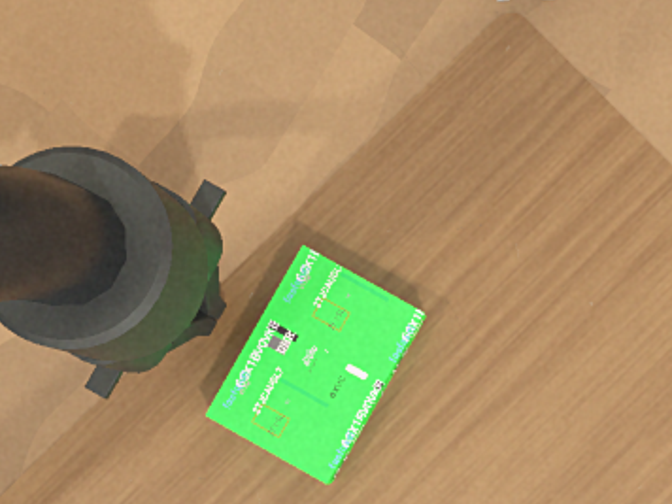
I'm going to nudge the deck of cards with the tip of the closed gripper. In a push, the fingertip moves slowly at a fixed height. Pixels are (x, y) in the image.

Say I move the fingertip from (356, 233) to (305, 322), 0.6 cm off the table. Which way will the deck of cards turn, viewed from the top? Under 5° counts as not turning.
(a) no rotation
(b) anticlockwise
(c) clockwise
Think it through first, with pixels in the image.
In the image, it goes mostly down.
The center of mass is at (317, 365).
The push's line passes left of the center of mass.
Pushing down, left of the center of mass, turns it counterclockwise.
Answer: b
